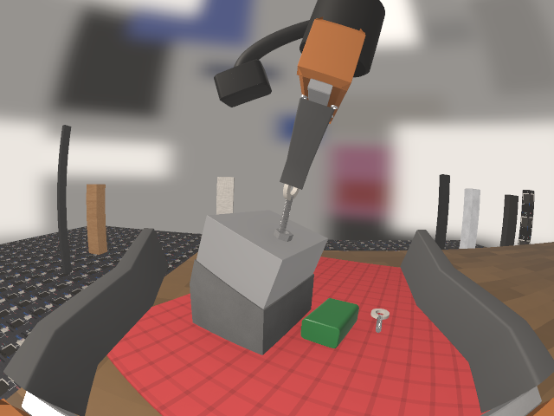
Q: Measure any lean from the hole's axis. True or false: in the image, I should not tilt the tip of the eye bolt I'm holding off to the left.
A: False
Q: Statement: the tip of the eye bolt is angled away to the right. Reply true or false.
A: true
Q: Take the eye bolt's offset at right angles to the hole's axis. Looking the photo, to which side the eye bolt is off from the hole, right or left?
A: Left
